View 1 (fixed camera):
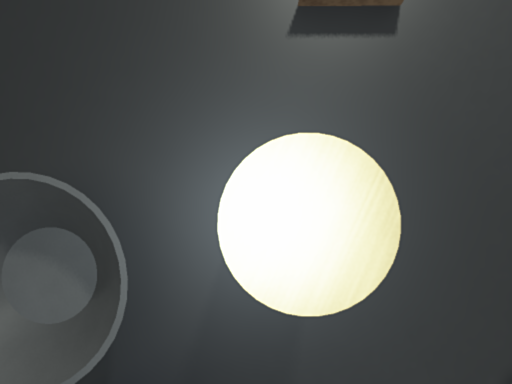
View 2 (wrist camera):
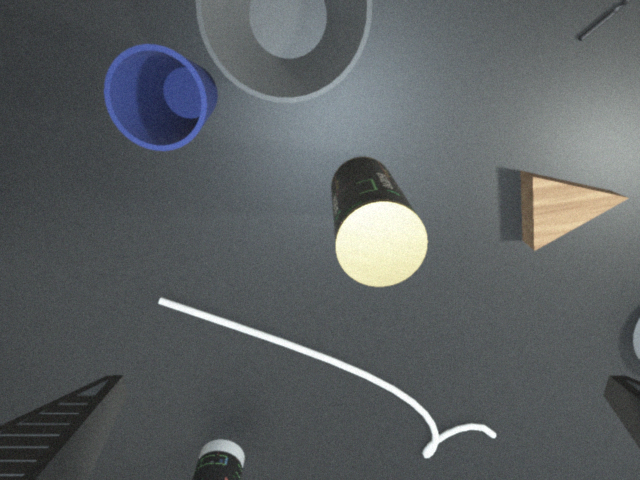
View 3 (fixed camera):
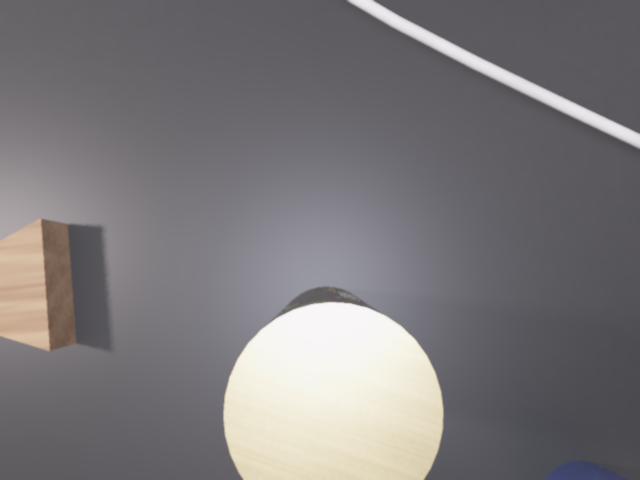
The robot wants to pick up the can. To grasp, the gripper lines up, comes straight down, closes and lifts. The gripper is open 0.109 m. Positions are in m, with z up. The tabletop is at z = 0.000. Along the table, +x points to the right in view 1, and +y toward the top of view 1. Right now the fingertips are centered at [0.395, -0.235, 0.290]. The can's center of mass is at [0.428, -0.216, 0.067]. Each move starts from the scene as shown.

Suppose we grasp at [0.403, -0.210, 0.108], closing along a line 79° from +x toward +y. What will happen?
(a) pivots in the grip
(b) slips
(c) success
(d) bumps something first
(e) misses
b

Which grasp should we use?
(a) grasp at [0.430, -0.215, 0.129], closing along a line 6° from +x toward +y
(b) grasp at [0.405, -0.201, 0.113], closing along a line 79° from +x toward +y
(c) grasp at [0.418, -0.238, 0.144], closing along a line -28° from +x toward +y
(a)

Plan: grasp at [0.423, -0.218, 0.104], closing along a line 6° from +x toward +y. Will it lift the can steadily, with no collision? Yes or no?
Yes

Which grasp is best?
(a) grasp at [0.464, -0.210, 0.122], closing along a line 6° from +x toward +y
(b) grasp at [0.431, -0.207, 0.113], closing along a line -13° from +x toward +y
(b)

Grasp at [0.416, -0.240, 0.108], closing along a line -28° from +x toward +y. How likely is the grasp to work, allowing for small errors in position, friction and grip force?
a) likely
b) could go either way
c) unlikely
c

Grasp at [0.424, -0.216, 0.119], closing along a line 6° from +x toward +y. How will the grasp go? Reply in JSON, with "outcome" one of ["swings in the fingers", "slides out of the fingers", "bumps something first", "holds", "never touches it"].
{"outcome": "holds"}

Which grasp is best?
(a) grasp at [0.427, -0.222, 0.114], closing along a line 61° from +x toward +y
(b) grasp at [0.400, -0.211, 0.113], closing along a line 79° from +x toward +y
(a)
